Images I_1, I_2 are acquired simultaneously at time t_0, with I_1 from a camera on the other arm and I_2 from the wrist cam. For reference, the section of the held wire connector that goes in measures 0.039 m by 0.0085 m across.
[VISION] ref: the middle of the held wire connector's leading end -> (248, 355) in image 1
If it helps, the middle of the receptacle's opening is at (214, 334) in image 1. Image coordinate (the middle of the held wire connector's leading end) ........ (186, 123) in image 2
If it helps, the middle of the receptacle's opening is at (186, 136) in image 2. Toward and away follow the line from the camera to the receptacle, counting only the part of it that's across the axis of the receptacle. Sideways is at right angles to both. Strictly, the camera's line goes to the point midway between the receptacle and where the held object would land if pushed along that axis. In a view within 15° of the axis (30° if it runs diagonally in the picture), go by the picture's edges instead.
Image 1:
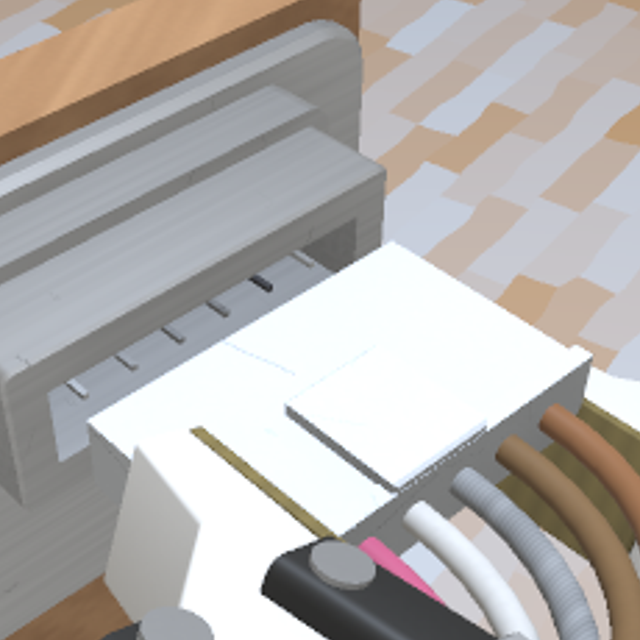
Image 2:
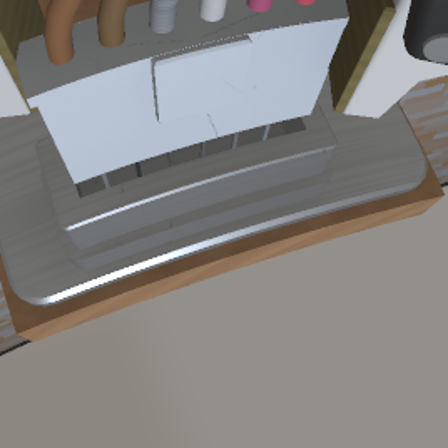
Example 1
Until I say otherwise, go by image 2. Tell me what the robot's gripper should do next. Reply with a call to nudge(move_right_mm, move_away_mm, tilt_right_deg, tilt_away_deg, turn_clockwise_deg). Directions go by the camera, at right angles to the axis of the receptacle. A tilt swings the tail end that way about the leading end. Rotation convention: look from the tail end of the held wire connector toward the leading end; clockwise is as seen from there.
nudge(0.0, 0.3, 0, -1, 0)

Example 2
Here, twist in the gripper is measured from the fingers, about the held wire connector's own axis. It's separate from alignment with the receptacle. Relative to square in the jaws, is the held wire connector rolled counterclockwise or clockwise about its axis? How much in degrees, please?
Counterclockwise, 20°

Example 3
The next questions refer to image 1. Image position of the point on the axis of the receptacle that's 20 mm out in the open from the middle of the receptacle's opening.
(356, 439)

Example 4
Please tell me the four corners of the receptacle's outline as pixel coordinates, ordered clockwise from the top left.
(47, 392), (357, 216), (353, 285), (59, 463)

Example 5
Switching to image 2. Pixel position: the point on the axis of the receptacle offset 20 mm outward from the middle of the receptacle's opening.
(186, 65)

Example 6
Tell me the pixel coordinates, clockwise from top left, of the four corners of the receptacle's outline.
(64, 152), (285, 87), (307, 129), (79, 198)

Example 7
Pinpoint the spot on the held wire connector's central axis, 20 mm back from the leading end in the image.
(186, 44)

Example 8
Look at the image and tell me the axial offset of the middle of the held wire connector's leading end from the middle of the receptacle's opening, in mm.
5 mm

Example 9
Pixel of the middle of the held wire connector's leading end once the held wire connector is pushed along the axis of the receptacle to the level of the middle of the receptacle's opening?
(186, 138)

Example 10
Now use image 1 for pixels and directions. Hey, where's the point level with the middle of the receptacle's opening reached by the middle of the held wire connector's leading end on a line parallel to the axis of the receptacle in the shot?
(215, 331)

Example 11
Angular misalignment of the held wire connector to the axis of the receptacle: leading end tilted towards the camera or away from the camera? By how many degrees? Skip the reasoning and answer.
0°
